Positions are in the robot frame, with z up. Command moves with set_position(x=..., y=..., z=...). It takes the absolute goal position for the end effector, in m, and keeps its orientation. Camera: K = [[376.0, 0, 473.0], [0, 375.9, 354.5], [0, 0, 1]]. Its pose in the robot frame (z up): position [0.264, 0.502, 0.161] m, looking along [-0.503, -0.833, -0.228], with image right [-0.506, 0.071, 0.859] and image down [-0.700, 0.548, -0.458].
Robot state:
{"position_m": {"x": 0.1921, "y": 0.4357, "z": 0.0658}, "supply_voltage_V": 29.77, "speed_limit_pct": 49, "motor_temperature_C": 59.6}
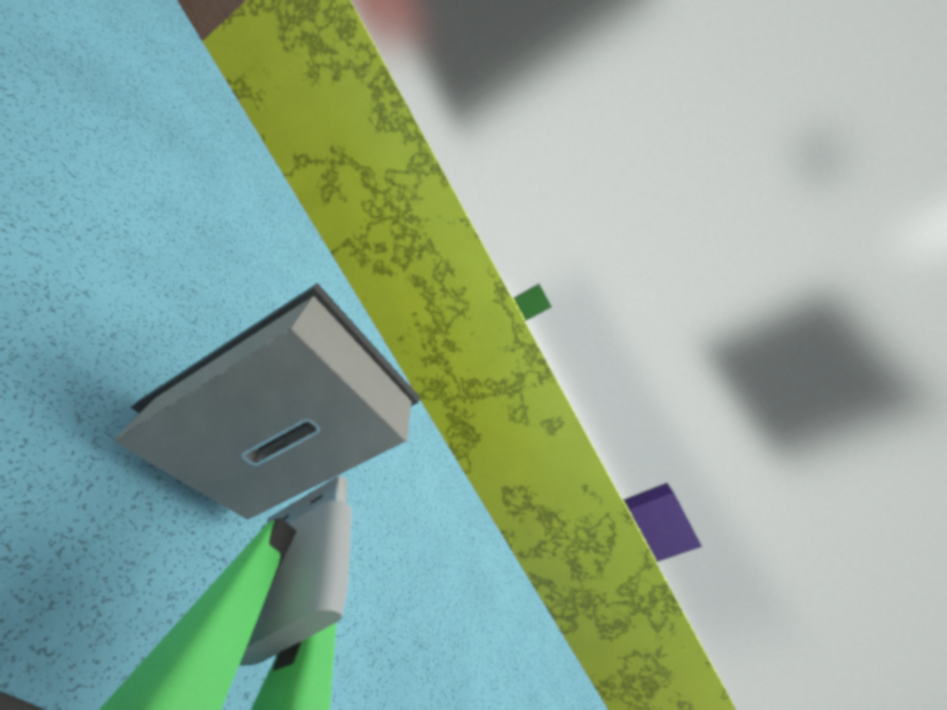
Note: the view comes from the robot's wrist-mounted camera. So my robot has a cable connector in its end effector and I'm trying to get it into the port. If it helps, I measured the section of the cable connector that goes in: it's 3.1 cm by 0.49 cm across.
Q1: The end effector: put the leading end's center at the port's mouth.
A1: set_position(x=0.2045, y=0.4152, z=0.0567)

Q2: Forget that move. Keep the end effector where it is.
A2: set_position(x=0.1921, y=0.4357, z=0.0658)
